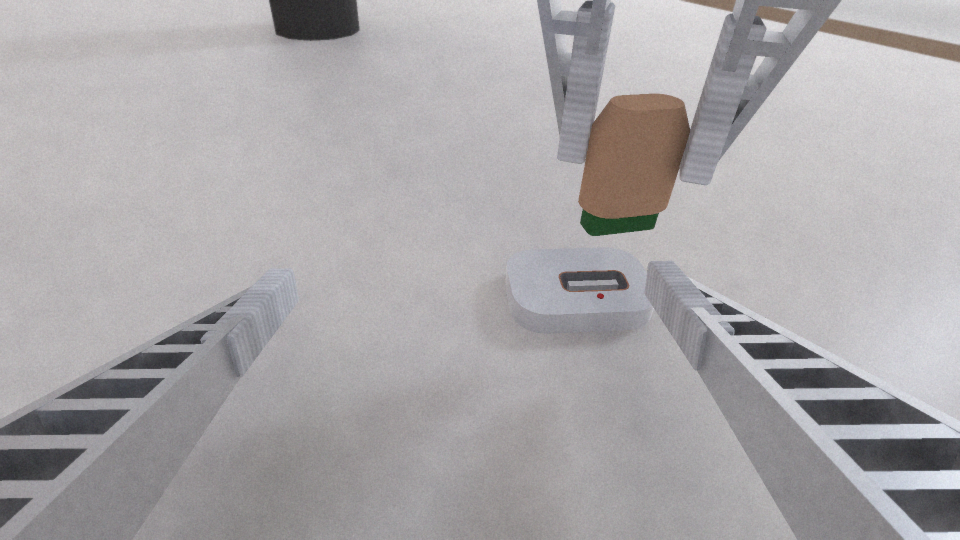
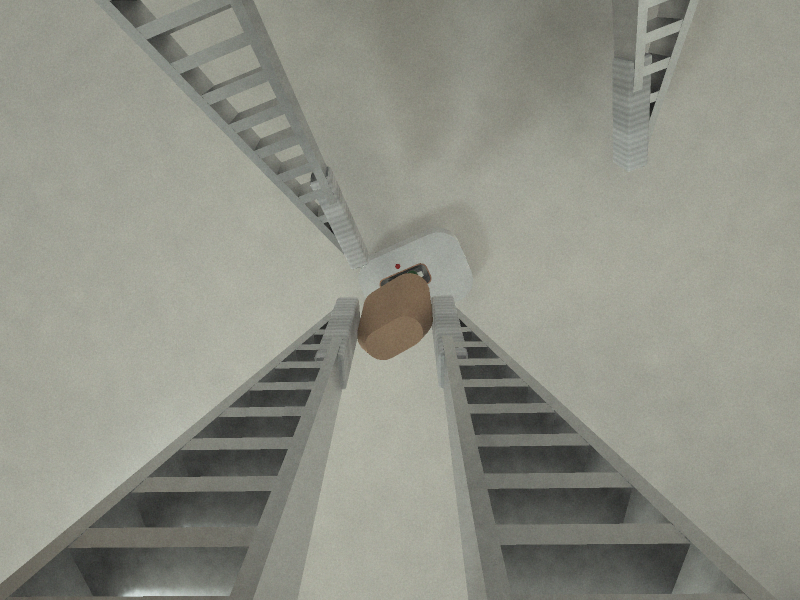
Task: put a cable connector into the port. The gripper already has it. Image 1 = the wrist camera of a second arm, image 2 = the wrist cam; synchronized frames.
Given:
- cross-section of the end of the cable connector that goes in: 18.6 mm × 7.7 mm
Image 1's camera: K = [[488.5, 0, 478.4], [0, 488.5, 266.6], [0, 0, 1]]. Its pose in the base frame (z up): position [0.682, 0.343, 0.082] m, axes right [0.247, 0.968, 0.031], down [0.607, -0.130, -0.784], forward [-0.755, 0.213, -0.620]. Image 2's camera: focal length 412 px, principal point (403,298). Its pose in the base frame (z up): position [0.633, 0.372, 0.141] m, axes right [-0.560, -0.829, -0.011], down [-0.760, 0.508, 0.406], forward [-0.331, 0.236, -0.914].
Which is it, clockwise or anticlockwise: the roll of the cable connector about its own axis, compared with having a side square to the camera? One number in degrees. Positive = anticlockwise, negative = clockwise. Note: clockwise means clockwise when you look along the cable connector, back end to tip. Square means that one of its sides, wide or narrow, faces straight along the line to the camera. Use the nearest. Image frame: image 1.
33
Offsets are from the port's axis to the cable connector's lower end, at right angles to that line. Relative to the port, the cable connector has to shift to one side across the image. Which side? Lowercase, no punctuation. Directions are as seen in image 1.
left
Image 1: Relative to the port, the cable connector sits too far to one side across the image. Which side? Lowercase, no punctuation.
right
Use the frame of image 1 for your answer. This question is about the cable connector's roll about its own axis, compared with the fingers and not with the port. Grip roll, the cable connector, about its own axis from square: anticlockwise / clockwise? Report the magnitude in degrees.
32 deg anticlockwise
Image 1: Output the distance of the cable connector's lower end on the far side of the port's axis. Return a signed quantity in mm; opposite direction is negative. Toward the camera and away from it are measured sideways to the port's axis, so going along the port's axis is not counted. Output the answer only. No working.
-5.9
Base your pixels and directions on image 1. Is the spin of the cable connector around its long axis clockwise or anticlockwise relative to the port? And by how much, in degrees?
8 deg anticlockwise
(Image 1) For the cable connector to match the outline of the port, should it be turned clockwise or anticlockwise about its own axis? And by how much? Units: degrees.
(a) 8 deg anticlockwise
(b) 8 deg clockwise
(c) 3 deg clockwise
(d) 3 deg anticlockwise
b
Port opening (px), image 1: (593,280)
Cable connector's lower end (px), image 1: (617,225)
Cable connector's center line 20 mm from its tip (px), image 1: (634,153)
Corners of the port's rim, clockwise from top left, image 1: (558,272), (620,270), (629,288), (564,291)
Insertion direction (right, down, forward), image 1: [-0.03, 0.78, 0.62]
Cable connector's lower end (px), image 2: (396,291)
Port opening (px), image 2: (405,281)
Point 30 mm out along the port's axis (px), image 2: (404,315)
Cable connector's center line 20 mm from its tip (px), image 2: (395,318)
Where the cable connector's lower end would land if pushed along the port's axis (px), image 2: (398,267)
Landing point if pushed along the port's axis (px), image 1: (599,295)
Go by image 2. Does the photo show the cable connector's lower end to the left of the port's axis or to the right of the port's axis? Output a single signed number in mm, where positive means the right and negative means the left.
-2.9
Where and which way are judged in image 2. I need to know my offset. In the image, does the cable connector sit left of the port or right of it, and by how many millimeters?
Left of it, 2.9 mm
